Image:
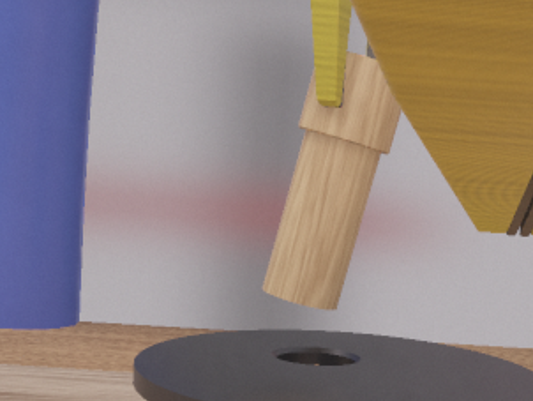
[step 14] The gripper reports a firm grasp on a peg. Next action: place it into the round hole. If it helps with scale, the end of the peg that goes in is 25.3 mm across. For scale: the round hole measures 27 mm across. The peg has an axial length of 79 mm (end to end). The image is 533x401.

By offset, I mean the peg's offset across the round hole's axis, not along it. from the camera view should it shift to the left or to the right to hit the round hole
to the right
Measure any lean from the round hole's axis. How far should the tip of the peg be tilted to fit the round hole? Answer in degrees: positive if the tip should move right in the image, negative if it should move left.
+12°
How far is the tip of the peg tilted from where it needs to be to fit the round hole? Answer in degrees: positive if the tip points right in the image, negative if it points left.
-12°
